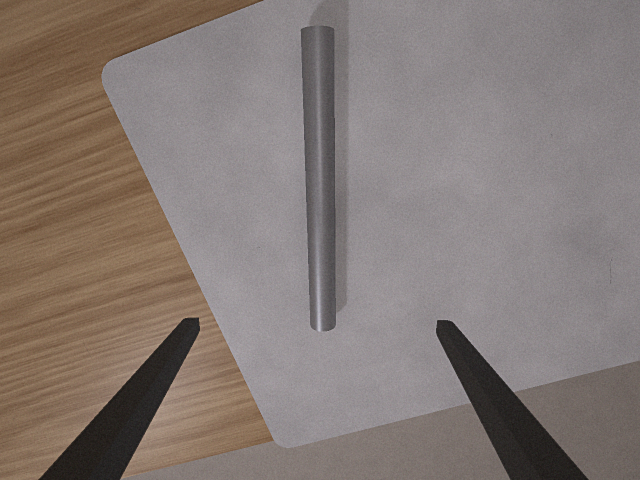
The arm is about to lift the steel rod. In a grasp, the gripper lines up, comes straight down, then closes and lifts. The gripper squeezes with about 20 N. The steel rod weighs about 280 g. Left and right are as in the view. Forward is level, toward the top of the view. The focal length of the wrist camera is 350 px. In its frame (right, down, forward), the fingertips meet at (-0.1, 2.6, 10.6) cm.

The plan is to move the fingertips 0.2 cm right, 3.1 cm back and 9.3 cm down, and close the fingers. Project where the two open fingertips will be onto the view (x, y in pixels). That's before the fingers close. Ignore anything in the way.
(260, 283) and (383, 284)

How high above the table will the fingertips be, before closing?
1.9 cm

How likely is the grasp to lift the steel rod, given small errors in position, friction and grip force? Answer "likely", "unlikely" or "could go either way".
unlikely

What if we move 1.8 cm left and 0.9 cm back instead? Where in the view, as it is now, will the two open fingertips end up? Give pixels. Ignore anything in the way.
(144, 349) and (375, 352)

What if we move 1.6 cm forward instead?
(193, 276) and (442, 278)
